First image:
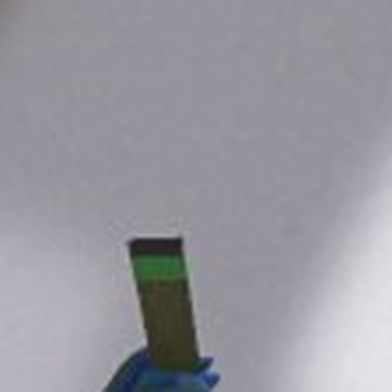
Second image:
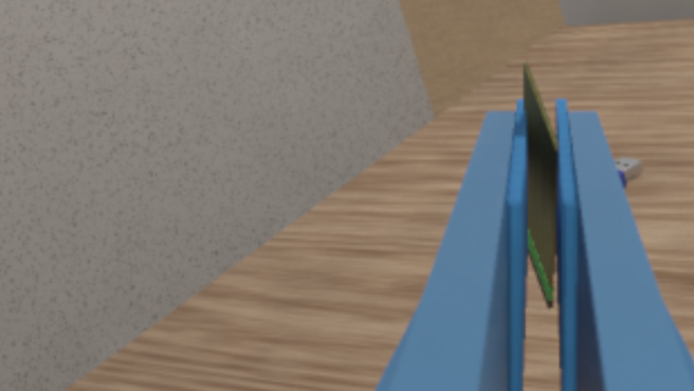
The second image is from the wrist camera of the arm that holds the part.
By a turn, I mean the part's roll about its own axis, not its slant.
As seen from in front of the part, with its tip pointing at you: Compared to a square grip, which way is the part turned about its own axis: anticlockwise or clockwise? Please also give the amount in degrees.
20° clockwise

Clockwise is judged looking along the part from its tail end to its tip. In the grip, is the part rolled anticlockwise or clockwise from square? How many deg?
20° anticlockwise
